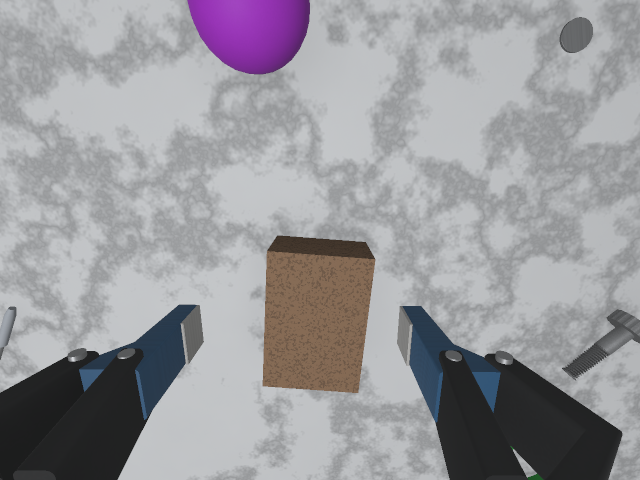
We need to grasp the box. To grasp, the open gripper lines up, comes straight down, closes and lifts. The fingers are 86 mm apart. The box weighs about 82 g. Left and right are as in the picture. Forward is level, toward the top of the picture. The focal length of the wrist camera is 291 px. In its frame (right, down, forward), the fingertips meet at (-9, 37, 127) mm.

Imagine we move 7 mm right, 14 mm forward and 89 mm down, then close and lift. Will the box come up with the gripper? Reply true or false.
true
